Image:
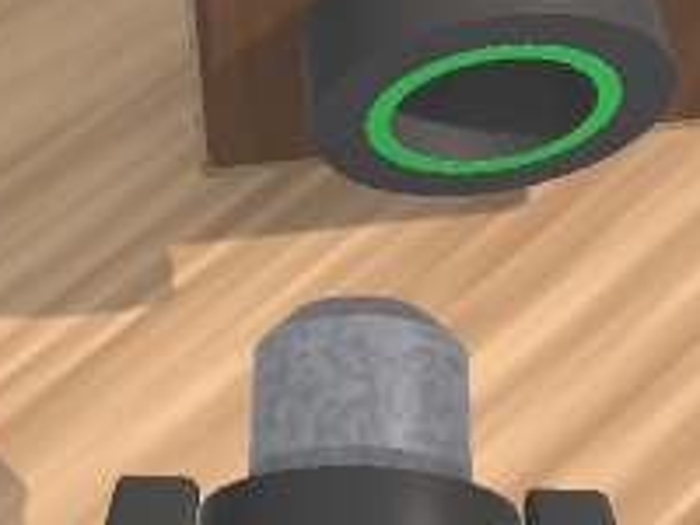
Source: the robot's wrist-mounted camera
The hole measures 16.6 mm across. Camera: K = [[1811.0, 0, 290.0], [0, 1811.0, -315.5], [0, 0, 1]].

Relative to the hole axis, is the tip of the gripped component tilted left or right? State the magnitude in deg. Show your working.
Tip at (361,325)
10 mm back along its center line: (360,461)
If it were straight, that would be at (379,460)
The difference has a component of 19.4 px left
At about 13.79 px/mm, that's 19.4 / 13.79 = 1.4 mm
Its tail end leans asin(1.4 / 10) = 8° that way, so its tip points right
Answer: Right, 8°

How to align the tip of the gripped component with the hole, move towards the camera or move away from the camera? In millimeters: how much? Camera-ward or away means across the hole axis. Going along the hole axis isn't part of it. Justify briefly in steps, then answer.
Tip at (361,325), hole at (493,111)
Gap along the axis ≈ 12.8 mm
Pushed straight in, it lands at (339,170)
Its miss has a component of 33.6 px away from the camera
Scale that way ≈ 5.82 px/mm
Offset = 33.6 / 5.82 = 5.8 mm
Answer: Towards, 5.8 mm

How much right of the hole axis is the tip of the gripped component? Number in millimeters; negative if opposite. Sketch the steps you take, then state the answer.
Tip at (361,325), hole at (493,111)
Gap along the axis ≈ 12.8 mm
Pushed straight in, it lands at (339,170)
Its miss has a component of 161.5 px left
Scale that way ≈ 12.59 px/mm
Offset = 161.5 / 12.59 = 12.8 mm
Answer: -12.8
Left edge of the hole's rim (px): (388,128)
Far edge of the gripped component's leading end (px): (368,353)
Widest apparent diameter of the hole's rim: 213 px
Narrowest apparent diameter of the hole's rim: 99 px
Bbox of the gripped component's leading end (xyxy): [287, 295, 435, 353]
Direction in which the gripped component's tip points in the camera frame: [0.03, -0.75, 0.66]
